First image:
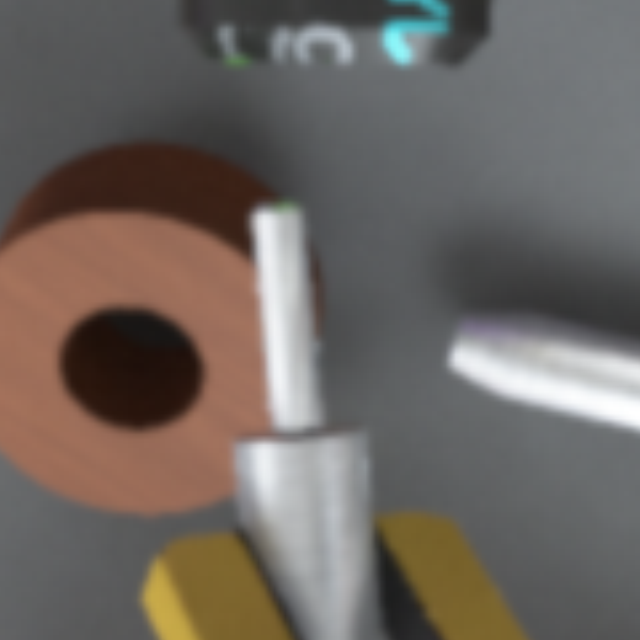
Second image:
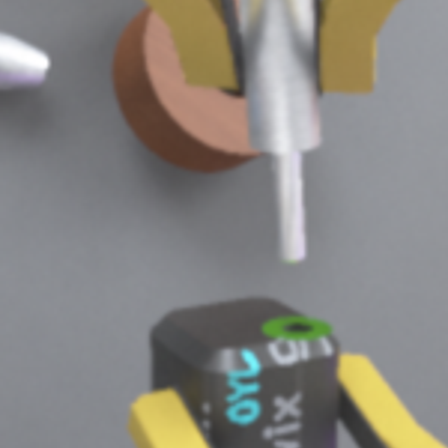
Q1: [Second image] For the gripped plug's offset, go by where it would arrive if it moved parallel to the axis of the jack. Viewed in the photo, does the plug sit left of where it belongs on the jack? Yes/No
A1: Yes
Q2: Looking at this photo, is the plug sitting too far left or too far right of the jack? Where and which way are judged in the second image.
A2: It's sitting too far left.
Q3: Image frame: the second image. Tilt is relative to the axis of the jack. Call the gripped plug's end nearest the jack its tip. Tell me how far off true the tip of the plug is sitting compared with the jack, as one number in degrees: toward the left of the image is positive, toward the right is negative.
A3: -4°
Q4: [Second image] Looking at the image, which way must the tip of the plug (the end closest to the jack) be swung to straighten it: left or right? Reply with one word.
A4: left
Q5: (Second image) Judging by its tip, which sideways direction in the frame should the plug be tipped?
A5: Left
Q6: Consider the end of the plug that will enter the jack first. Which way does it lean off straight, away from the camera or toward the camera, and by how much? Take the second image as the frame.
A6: Away from the camera, 6°
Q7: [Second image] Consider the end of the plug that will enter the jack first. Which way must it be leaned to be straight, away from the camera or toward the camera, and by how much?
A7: Toward the camera, 6°
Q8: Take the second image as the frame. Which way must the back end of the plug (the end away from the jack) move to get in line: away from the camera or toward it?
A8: Away from the camera
